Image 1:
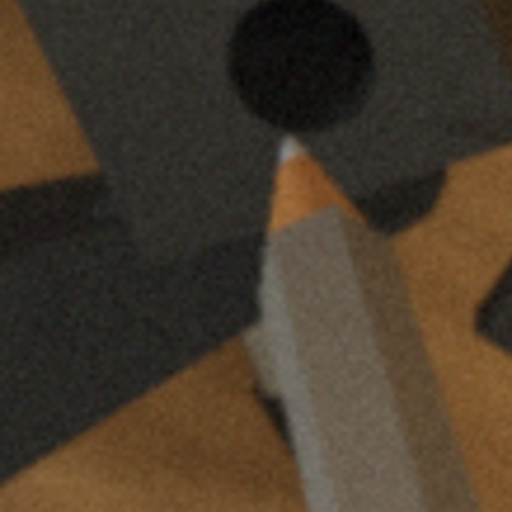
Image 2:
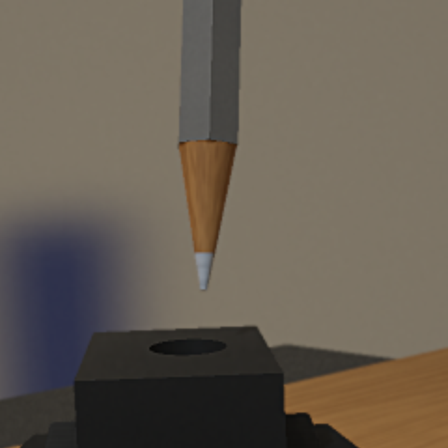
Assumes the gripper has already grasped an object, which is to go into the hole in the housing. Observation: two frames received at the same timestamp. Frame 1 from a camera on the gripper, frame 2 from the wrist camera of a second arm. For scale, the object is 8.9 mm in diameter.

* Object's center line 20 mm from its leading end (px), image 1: (328, 279)
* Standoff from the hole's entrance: 7.6 mm
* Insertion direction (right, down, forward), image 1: [-0.01, -0.57, 0.82]
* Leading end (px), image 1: (290, 144)
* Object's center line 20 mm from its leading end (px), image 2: (207, 138)
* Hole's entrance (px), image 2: (188, 346)
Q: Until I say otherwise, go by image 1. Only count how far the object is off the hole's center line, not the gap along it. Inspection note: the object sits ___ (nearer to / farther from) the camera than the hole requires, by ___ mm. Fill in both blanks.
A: Farther from, 2.5 mm
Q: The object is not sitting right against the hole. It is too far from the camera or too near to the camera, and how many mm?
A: Too far from the camera, by 2.5 mm.
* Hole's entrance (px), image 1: (301, 63)
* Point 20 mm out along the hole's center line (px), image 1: (271, 188)
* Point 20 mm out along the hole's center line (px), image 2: (181, 194)
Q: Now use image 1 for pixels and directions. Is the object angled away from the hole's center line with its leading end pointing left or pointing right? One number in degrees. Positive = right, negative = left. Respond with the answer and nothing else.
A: -12
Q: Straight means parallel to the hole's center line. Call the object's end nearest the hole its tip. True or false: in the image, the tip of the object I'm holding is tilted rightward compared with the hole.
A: False
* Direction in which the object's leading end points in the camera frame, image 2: [-0.04, 0.99, -0.13]
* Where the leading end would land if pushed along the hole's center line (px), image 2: (206, 347)
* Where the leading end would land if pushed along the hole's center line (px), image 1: (301, 99)
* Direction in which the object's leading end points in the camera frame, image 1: [-0.22, -0.57, 0.79]
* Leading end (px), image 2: (203, 289)
